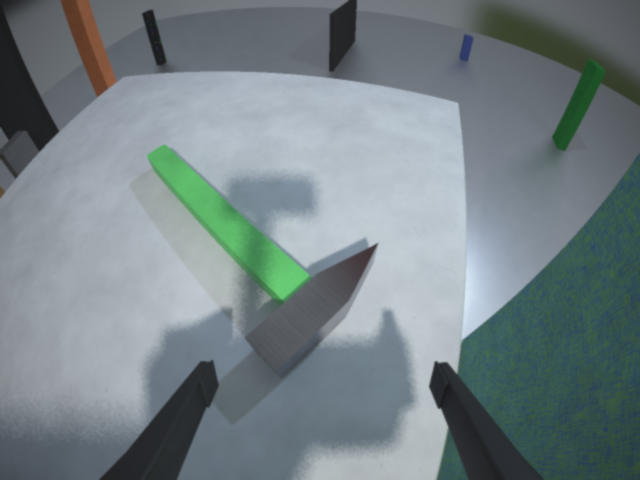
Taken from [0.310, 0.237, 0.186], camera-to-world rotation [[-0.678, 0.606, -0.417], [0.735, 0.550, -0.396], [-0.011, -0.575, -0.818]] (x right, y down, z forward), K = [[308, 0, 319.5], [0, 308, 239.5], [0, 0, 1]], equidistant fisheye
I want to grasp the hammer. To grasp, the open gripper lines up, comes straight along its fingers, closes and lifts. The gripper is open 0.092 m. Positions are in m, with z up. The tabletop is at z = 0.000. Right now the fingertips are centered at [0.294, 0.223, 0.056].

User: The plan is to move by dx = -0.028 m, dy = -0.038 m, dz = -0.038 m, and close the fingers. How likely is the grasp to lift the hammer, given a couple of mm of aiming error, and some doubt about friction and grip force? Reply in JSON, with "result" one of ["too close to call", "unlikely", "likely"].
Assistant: {"result": "too close to call"}

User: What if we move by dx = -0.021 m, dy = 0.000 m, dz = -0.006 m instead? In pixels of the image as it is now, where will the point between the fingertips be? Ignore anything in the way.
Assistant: [355, 347]

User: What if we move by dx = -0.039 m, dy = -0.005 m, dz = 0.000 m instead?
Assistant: [372, 307]

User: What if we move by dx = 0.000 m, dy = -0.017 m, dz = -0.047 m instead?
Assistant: [301, 372]
